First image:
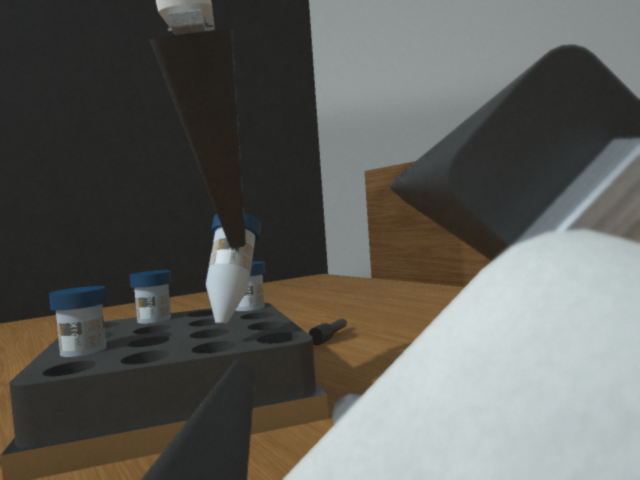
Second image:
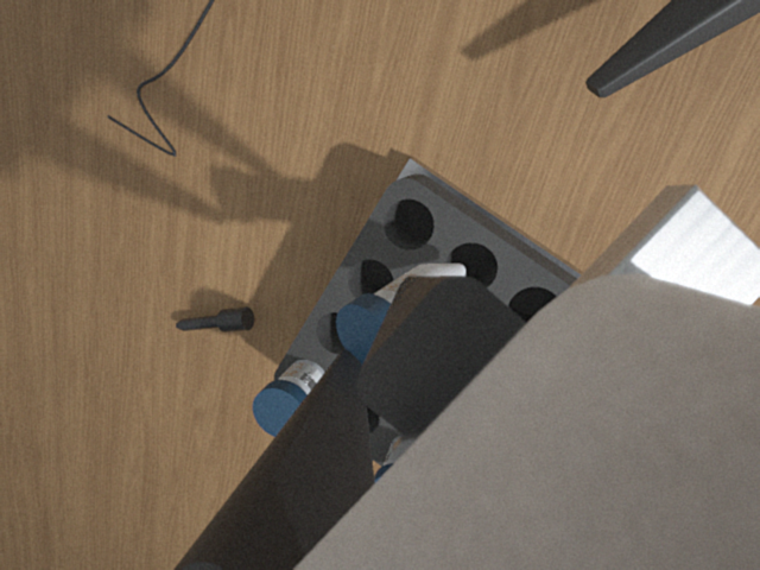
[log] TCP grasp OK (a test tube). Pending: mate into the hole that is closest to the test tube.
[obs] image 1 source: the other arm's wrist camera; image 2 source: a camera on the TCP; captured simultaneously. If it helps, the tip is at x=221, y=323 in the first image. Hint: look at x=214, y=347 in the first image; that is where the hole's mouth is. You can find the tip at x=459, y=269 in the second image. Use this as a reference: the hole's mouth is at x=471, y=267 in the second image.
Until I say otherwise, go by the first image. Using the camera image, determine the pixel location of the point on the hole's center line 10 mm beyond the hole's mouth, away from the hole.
x=212, y=330

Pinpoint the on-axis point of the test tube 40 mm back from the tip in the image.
x=231, y=260

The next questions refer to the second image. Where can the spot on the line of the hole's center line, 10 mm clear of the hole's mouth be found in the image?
x=469, y=273

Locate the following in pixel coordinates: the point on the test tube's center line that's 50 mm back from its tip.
x=392, y=319

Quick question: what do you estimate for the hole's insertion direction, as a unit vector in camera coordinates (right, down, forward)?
[0.26, -0.30, 0.92]

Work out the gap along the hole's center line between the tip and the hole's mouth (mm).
13.0 mm

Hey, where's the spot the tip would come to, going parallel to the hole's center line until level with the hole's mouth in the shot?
x=462, y=262

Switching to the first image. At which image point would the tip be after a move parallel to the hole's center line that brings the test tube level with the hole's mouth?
x=222, y=345

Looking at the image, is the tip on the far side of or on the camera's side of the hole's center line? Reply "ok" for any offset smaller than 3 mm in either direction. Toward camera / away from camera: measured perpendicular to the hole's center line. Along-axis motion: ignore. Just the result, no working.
ok

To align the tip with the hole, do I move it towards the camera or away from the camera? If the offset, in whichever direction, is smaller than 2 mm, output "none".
none

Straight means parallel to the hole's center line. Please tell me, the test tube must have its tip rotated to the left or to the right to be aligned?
To the right.

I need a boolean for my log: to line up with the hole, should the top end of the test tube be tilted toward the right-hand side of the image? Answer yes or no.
no

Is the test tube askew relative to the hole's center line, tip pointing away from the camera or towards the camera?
towards

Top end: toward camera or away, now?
away

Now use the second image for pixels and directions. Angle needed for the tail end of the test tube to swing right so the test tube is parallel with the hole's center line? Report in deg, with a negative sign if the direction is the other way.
22.1

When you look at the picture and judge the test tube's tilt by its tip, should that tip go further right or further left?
The tip should go further left.
